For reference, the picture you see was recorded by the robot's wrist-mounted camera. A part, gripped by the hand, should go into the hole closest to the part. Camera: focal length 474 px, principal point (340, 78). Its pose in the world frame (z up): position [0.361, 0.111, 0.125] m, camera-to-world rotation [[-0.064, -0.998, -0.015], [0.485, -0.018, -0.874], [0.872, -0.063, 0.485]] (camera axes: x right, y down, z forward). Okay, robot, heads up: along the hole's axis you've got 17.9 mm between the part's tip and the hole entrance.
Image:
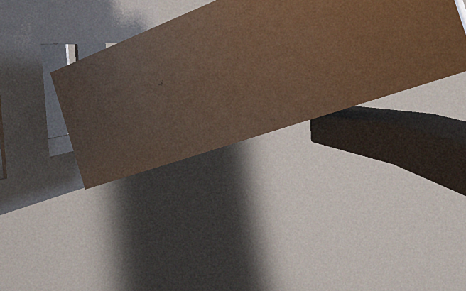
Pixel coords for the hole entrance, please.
(95, 94)

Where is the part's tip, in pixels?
(114, 121)

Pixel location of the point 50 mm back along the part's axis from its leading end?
(228, 79)

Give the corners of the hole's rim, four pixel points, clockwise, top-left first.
(40, 43), (134, 42), (139, 135), (49, 158)

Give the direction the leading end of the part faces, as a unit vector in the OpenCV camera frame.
[-0.90, 0.30, 0.33]

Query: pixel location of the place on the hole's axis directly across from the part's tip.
(129, 95)

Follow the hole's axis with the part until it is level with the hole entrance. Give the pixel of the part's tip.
(80, 119)

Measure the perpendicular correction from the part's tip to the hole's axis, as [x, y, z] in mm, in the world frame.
[8.7, -3.7, 5.8]

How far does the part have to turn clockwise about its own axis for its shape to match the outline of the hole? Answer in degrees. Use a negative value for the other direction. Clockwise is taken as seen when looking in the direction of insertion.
0.0

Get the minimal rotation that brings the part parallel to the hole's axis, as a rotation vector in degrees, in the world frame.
[-4, -11, 14]

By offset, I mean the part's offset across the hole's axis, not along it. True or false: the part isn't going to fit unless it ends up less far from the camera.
False

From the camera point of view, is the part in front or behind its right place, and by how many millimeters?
In front, 5.6 mm
